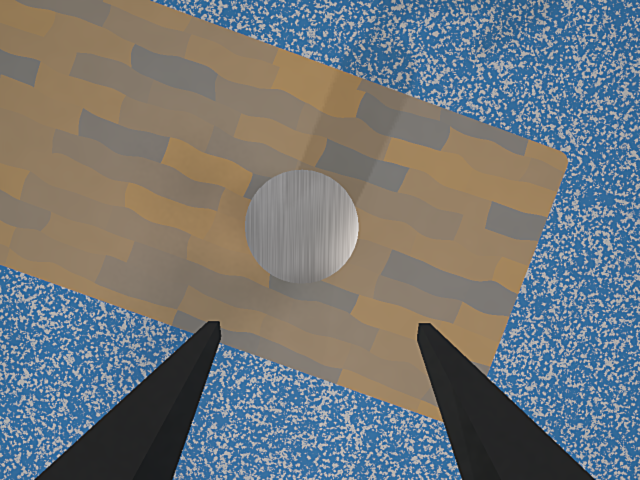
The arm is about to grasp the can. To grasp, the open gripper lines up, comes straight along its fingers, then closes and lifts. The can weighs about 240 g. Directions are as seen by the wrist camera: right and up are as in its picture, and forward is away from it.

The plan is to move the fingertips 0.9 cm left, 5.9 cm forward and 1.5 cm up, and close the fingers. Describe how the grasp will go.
It slips out as the fingers close.
